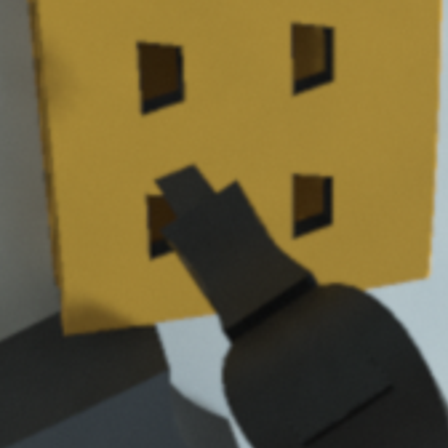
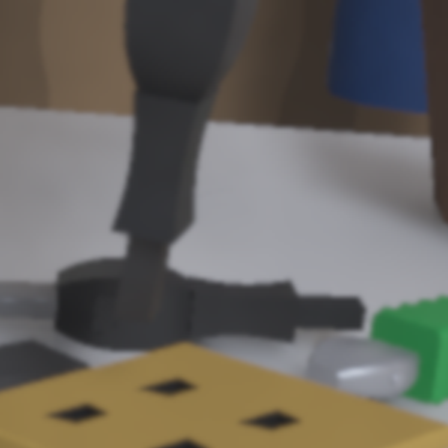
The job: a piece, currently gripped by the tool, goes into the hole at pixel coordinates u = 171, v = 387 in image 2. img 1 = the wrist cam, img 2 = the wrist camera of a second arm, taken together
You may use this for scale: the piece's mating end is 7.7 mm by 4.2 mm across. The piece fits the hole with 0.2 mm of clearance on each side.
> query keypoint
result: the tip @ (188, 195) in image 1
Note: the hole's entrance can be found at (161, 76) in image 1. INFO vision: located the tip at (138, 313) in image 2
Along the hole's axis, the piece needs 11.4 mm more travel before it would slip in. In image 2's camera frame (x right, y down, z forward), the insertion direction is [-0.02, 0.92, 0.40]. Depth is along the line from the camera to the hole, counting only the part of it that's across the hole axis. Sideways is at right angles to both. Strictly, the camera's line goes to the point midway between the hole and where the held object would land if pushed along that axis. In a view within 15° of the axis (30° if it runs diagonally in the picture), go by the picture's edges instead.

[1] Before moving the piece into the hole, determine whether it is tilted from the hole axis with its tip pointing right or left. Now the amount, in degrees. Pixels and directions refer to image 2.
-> 5° left
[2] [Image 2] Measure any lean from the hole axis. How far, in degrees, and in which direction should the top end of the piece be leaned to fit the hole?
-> 5° to the left
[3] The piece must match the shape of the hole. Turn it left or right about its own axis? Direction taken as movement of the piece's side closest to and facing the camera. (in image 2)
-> Left
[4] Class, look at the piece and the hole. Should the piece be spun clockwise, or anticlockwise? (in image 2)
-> clockwise
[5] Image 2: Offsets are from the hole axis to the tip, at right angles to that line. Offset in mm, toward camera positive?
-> 6 mm
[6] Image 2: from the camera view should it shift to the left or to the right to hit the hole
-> to the right
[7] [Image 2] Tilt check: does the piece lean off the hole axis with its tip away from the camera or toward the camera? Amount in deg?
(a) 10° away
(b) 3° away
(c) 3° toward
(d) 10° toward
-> b
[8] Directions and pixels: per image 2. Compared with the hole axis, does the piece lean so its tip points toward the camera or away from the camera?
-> Away
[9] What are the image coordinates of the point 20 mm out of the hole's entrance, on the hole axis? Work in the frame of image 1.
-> (202, 156)
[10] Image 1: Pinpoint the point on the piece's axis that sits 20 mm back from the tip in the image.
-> (260, 296)
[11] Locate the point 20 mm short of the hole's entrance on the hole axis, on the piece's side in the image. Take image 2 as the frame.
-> (185, 237)
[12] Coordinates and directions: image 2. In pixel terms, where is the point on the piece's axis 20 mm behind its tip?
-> (165, 157)
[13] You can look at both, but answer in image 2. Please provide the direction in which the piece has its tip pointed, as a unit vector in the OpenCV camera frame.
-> [-0.09, 0.88, 0.46]
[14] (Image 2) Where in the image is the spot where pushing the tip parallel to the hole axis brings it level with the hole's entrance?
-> (130, 399)
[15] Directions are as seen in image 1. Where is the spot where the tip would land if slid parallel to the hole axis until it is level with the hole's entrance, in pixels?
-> (167, 147)
